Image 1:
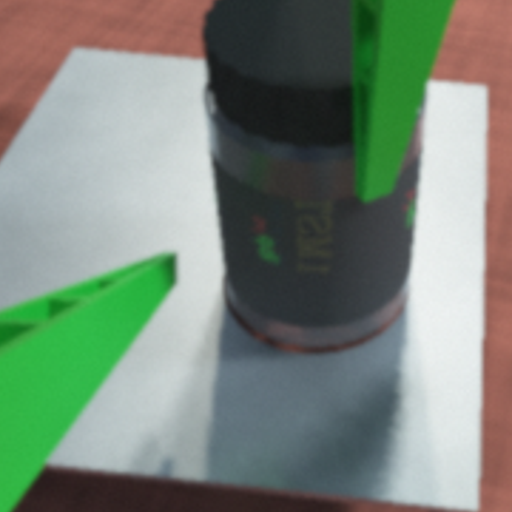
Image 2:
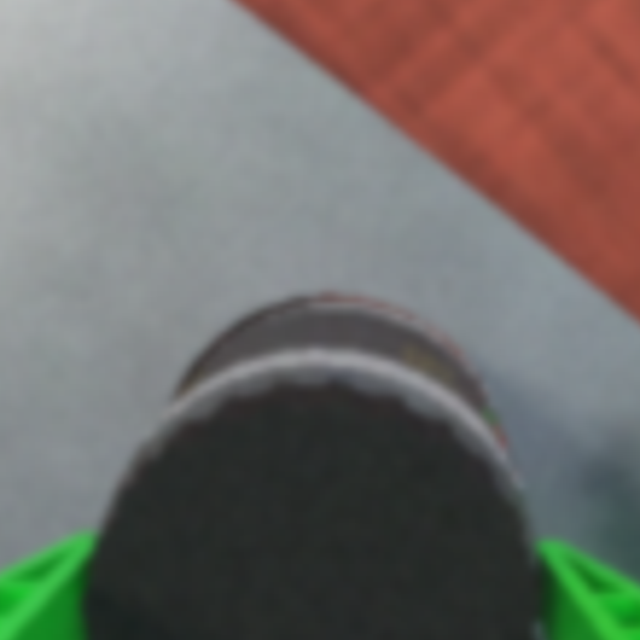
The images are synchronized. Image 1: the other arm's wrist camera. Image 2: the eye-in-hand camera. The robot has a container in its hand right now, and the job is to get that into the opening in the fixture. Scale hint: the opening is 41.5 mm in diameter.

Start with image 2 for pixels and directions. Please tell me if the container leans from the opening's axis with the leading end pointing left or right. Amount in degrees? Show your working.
Leading end at (336, 467)
50 mm back along its center line: (317, 580)
If it were straight, that would be at (317, 581)
The difference has a component of 0.1 px right
At about 11.02 px/mm, that's 0.1 / 11.02 = 0.0 mm
Its tail end leans asin(0.0 / 50) = 0° that way
=> 0 degrees
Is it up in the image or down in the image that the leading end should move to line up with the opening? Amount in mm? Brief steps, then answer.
Leading end at (336, 467), opening at (331, 467)
Gap along the axis ≈ 0.2 mm
Pushed straight in, it lands at (336, 467)
Its miss has a component of 0.3 px up in the image
Scale that way ≈ 8.2 px/mm
Offset = 0.3 / 8.2 = 0.0 mm
=> 0.0 mm
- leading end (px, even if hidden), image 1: (319, 277)
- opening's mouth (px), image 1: (317, 276)
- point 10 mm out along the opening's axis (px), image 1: (317, 244)
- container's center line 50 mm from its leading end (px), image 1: (316, 95)
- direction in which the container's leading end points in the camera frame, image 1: [-0.05, 0.75, 0.66]
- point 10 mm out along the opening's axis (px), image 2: (327, 485)
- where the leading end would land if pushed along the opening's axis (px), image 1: (319, 277)
